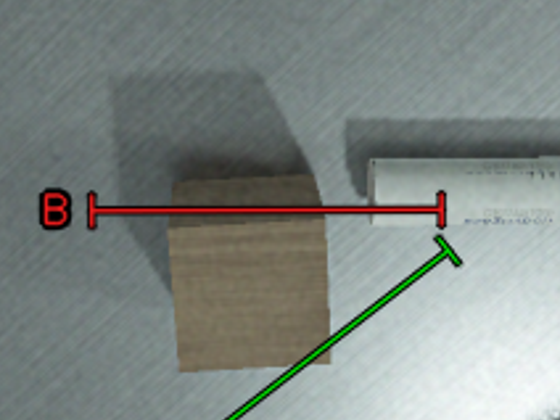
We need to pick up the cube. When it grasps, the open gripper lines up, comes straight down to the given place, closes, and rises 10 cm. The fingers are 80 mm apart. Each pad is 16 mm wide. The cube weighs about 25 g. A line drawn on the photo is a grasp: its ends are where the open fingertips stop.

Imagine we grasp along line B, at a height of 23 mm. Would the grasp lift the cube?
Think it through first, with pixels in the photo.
Open fingertips: [91, 210] and [441, 209]
Way in: clear.
The fingers overlap it by 12 mm from their tips.
Width at the pads: 34 mm
Once gripped, the pads press on it head-on.
Weight: about 25 g
Center of mass: [249, 269], 15 mm horizontally from the middle of where it's gripped
The pads can hold that.
Answer: Yes.
